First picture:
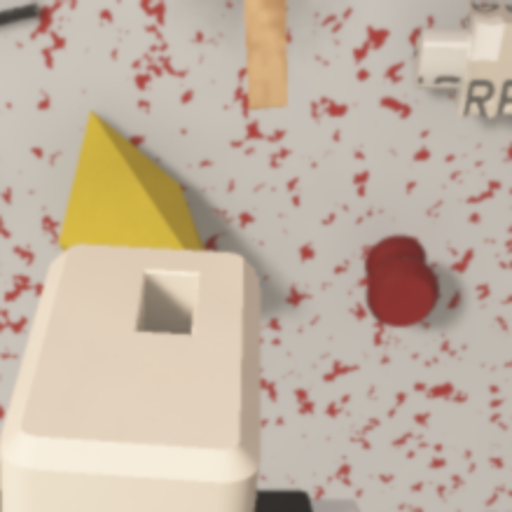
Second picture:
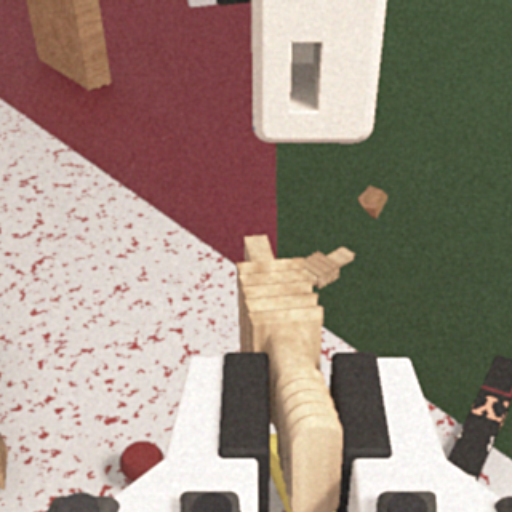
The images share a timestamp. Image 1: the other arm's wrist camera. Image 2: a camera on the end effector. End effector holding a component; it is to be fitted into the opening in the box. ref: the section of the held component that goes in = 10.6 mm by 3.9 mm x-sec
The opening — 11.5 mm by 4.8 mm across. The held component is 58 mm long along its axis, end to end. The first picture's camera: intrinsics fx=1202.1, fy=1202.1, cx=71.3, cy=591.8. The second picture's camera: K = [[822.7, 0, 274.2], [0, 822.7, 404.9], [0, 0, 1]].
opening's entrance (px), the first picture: [168, 300]
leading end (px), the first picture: [267, 83]
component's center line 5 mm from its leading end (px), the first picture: [266, 36]
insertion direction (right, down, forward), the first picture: [0.00, 0.75, 0.66]
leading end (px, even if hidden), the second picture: [255, 261]
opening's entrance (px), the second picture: [305, 78]
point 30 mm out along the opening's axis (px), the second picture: [312, 176]
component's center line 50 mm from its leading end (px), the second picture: [305, 435]
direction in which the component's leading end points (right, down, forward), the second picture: [-0.15, -0.60, 0.79]
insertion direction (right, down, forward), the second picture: [-0.01, -0.73, 0.69]
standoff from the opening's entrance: 10.0 mm
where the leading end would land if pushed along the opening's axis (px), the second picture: [256, 229]
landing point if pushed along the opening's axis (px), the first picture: [257, 177]
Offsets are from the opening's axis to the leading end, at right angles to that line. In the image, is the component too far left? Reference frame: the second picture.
Yes
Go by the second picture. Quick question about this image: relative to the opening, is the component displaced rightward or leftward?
It's displaced leftward.
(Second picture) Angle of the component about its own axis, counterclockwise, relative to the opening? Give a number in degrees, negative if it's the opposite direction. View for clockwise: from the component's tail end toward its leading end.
+0.5
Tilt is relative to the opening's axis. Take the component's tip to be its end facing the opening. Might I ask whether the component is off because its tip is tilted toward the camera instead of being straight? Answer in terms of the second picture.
No
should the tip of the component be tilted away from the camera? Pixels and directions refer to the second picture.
no
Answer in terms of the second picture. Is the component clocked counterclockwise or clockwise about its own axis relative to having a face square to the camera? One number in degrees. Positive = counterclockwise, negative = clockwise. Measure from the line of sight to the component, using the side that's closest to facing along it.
-13.0
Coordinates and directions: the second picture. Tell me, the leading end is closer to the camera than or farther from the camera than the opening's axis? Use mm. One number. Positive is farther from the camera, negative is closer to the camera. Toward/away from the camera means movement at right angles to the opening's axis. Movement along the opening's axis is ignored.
+29.2
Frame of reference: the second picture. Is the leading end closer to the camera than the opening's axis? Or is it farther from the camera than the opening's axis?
farther
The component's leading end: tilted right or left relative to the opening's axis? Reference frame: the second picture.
left
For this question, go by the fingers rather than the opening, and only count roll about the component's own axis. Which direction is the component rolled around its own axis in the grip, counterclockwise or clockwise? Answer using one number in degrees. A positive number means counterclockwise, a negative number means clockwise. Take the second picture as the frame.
+1.2
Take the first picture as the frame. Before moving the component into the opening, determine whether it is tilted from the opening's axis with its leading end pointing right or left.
right
